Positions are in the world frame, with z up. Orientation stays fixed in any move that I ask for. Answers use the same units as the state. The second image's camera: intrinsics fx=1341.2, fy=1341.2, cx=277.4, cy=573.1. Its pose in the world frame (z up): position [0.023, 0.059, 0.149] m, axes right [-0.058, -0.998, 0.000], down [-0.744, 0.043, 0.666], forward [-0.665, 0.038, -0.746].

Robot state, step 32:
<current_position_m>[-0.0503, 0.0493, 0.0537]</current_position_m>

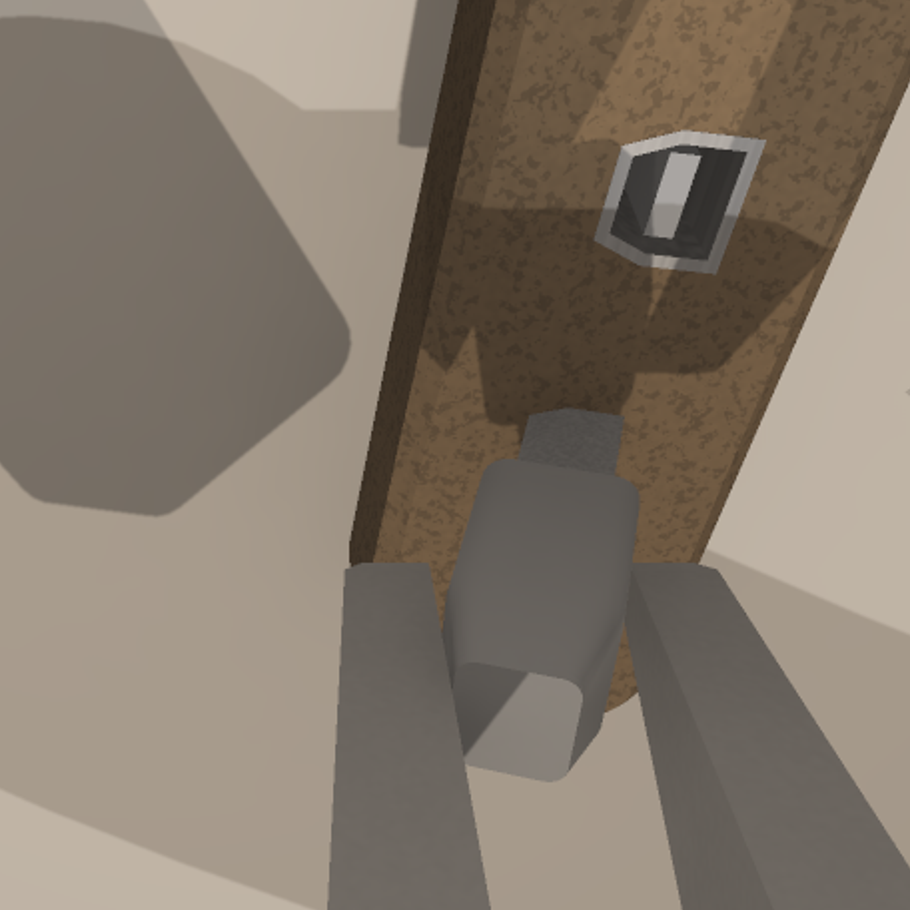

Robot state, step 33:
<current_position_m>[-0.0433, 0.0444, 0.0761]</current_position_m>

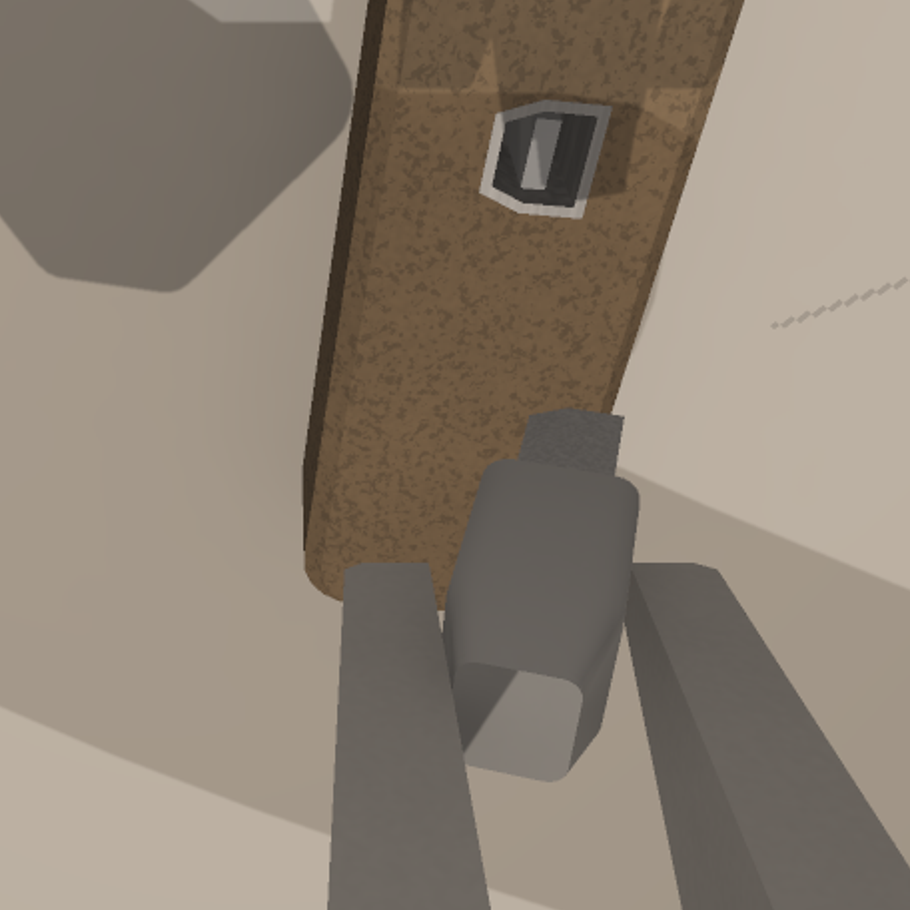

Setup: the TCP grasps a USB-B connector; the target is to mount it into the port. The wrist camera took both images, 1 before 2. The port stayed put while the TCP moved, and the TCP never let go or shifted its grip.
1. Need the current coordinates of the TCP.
[-0.0433, 0.0444, 0.0761]

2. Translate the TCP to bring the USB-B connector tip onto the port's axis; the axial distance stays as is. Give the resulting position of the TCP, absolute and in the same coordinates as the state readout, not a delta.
[-0.0293, 0.0443, 0.0761]

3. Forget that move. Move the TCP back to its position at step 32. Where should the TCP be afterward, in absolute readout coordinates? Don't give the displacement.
[-0.0503, 0.0493, 0.0537]
